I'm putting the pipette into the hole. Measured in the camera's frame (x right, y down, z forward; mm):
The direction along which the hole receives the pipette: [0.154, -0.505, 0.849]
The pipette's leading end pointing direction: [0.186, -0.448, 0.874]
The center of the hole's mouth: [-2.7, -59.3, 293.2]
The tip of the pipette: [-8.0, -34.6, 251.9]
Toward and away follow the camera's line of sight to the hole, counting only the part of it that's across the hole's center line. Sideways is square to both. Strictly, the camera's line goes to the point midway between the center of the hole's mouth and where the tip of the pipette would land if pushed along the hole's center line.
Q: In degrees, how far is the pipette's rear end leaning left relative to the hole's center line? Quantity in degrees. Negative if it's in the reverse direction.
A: 3
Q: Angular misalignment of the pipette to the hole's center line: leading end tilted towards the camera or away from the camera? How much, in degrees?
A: away, 2°
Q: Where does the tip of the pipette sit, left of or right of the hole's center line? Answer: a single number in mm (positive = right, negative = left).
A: 2.1
